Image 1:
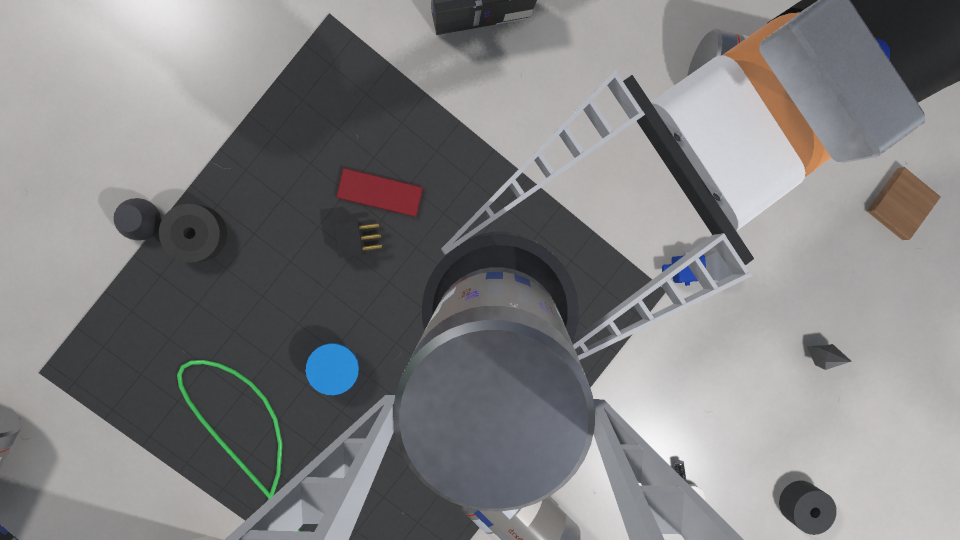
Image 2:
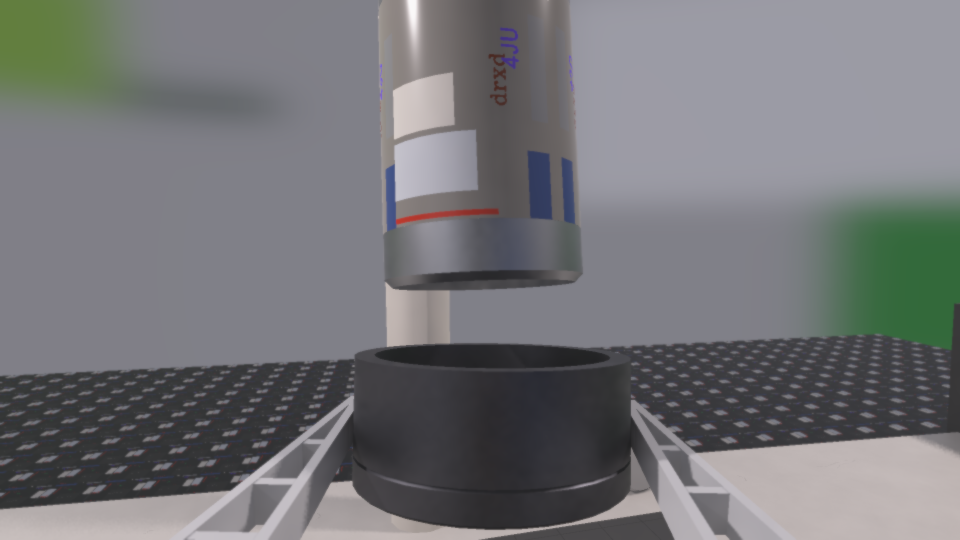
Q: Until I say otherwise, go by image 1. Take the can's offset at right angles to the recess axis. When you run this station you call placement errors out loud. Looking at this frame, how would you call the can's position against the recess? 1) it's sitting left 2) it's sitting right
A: 1

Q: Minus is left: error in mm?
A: -1.0 mm

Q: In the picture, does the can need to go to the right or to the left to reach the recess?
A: It needs to go to the right.

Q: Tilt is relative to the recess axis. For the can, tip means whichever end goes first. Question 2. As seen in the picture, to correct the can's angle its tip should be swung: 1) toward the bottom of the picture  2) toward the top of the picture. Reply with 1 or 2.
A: 1

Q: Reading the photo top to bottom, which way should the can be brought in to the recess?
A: Toward the top

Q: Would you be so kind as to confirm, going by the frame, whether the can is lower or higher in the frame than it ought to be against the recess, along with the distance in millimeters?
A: Lower, 3.6 mm

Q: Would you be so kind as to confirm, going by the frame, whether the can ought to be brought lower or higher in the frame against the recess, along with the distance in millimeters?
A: Higher, 3.6 mm
